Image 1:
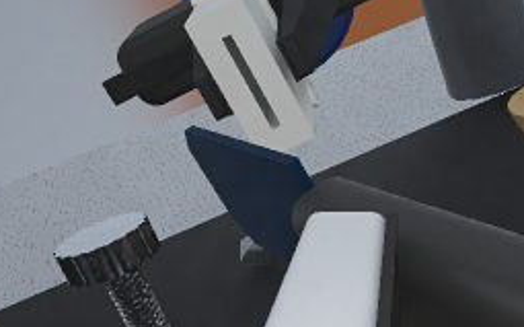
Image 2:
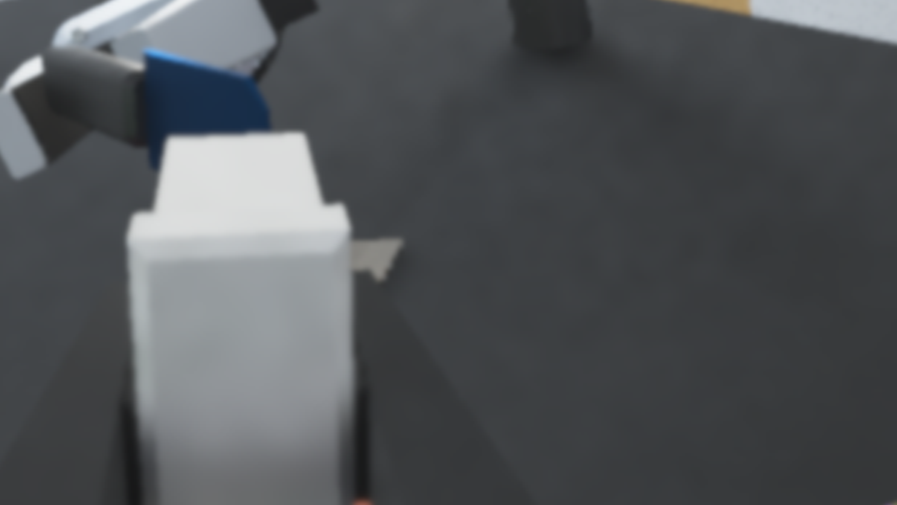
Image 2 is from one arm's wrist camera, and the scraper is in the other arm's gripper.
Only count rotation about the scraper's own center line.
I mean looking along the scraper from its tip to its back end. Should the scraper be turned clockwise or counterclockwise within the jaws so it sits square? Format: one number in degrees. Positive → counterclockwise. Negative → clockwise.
28
